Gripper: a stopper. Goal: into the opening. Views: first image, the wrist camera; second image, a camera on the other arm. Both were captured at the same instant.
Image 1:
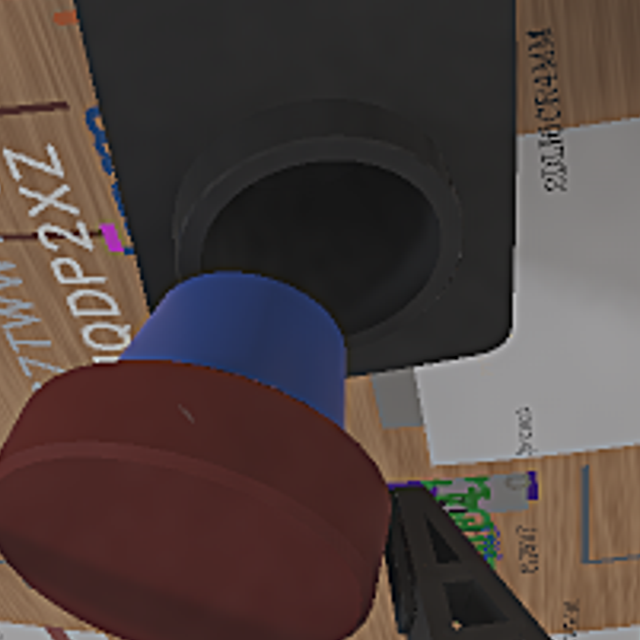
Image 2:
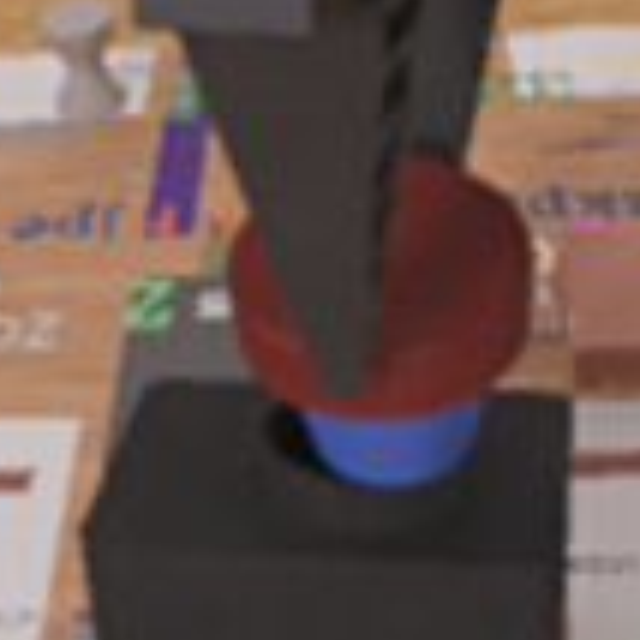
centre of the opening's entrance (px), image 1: [322, 257]
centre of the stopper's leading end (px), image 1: [248, 343]
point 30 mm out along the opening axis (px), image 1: [355, 452]
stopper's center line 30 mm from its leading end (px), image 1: [176, 548]
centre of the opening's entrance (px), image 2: [361, 424]
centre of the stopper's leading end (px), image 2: [395, 423]
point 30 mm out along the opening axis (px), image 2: [354, 241]
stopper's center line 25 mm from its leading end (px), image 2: [383, 295]
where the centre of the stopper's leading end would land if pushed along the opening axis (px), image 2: [396, 461]
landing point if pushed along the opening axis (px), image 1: [245, 306]
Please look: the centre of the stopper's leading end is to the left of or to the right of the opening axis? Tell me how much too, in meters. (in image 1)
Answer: left, 0.0099 m
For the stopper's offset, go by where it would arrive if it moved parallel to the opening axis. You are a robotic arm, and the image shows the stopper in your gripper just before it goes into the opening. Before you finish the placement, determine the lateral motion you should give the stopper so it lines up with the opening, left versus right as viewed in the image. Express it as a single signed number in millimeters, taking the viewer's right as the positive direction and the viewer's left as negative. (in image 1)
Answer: +9.9 mm
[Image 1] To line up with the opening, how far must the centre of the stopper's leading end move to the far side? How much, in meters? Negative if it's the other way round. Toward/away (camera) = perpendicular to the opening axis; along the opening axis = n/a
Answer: -0.0064
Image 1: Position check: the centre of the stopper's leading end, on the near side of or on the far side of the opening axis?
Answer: far side
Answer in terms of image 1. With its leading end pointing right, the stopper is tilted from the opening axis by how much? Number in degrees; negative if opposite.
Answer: 17
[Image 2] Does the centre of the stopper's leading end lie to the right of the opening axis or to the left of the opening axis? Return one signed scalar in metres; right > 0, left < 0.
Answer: 0.0050
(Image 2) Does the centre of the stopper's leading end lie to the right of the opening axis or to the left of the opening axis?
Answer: right
